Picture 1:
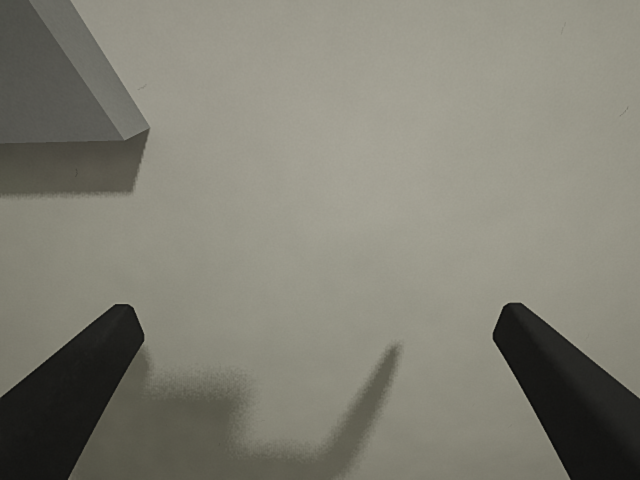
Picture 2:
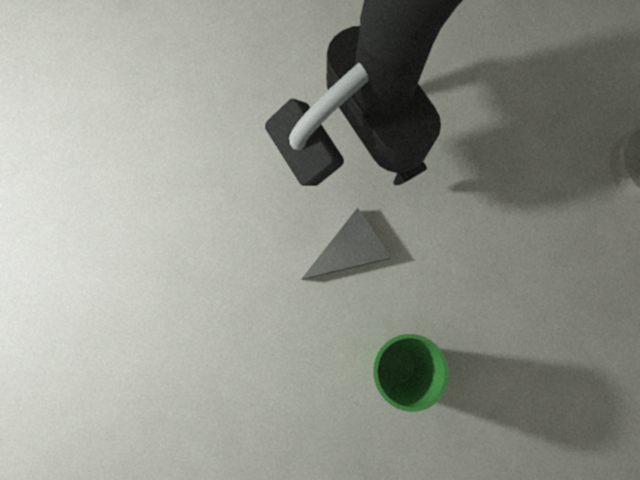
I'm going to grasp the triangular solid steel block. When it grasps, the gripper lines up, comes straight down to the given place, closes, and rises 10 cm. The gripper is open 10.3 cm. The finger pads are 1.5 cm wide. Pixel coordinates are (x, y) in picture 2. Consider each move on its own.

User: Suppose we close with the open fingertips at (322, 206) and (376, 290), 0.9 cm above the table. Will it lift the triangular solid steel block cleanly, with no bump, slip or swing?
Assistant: Yes

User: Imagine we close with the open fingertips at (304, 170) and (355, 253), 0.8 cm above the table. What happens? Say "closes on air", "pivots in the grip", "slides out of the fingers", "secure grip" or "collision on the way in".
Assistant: collision on the way in

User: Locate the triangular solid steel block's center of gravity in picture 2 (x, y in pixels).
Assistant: (349, 248)

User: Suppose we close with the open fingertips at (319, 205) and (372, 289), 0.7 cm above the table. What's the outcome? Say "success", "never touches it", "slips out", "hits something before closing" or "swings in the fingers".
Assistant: success

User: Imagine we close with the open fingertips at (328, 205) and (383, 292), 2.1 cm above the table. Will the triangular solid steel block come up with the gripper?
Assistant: No

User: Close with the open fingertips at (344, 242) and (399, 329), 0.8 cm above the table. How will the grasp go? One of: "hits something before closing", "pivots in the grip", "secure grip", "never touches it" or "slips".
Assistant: hits something before closing

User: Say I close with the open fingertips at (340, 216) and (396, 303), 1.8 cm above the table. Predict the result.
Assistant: The fingers miss it, and close on air.

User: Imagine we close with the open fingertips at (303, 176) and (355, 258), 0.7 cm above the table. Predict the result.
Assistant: A finger hits the triangular solid steel block on the way in.
